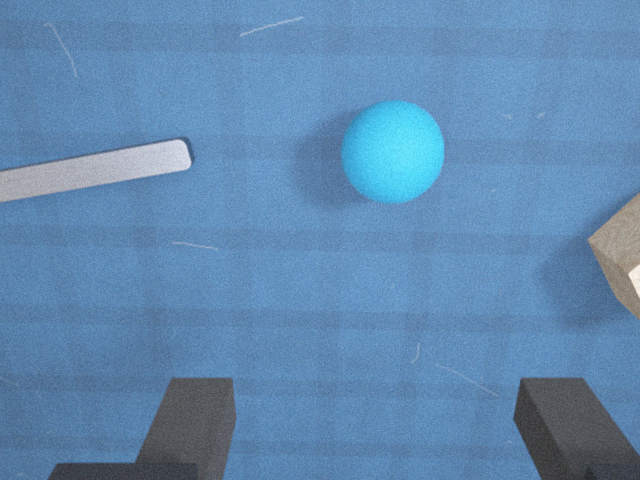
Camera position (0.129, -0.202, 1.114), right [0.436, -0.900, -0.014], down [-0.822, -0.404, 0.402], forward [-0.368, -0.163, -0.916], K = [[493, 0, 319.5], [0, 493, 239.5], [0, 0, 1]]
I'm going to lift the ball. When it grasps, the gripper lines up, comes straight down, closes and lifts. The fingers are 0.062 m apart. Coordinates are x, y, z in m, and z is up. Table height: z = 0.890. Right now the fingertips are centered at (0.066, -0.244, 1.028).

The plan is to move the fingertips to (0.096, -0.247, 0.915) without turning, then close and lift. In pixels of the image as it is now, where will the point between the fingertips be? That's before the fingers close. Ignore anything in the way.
(392, 156)

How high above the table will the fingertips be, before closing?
0.025 m

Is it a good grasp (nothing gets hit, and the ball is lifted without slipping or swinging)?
Yes.

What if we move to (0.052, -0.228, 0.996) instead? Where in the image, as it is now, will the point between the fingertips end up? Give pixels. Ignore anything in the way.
(291, 334)

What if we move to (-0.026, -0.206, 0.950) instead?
(173, 390)

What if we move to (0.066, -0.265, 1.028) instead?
(452, 427)
